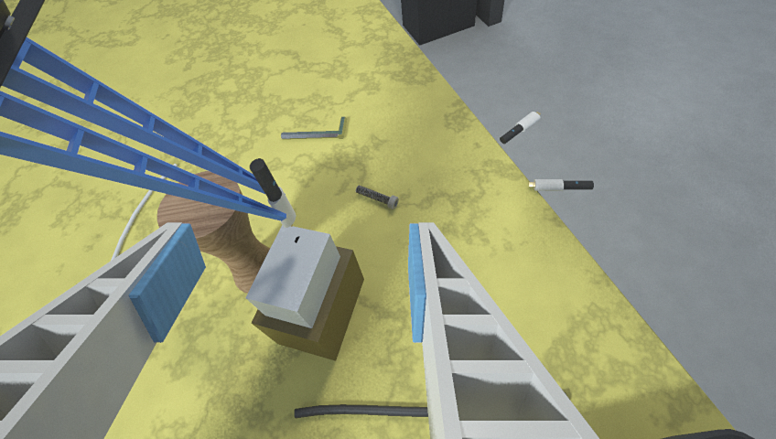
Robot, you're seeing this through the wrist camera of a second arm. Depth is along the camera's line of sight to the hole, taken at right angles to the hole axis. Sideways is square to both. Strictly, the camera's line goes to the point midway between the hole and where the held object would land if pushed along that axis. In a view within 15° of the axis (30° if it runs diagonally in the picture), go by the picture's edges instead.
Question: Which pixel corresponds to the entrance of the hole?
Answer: x=296, y=239
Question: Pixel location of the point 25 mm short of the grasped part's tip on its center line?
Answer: x=277, y=199
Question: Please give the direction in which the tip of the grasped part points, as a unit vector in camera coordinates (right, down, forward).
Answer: [0.11, 0.54, 0.84]
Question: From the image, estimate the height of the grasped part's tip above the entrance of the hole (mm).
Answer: 21.2
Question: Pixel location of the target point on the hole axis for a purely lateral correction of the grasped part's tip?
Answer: x=286, y=222
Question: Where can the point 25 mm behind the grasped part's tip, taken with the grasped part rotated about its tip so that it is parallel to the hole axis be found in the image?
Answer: x=277, y=199
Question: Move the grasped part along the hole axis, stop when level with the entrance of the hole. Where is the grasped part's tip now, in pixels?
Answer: x=302, y=240
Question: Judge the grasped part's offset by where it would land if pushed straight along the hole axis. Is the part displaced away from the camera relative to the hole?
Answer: No
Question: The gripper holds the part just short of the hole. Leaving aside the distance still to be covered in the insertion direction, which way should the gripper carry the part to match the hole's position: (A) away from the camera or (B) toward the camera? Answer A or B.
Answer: A
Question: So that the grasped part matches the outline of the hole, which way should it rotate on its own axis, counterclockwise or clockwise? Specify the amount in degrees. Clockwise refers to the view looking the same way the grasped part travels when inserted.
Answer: Hard to tell from this view: probably between 16.0° clockwise and 21.0° counterclockwise. I'd look again from closer, or from another side.
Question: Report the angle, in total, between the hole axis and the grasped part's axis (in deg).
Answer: 0.0
